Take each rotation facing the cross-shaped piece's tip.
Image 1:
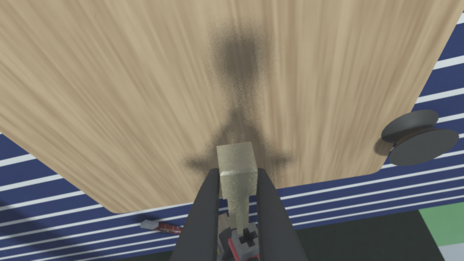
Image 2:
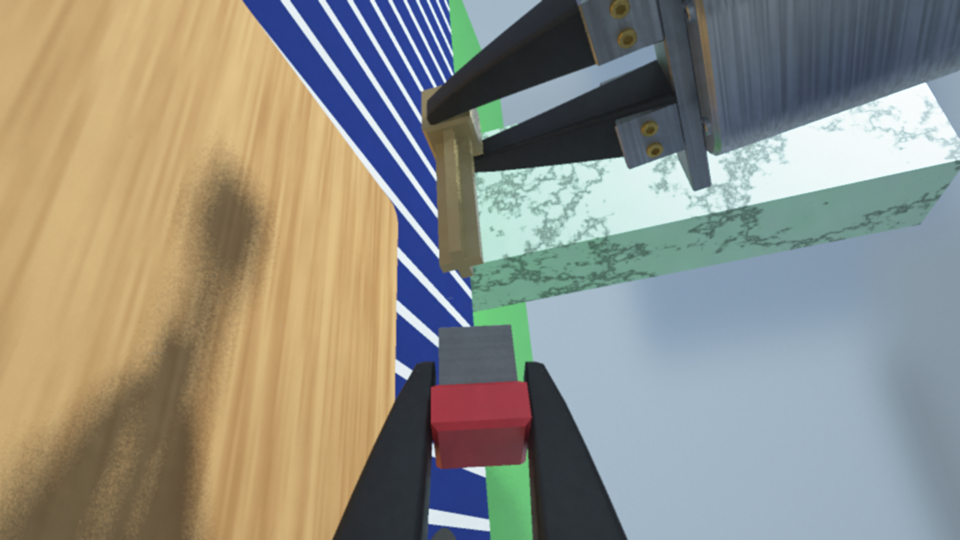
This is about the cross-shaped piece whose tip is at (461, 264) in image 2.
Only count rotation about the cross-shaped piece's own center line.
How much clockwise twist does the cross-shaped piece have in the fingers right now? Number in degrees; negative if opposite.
7.8

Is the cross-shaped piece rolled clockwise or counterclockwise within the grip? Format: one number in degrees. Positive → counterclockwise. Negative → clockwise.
-7.8
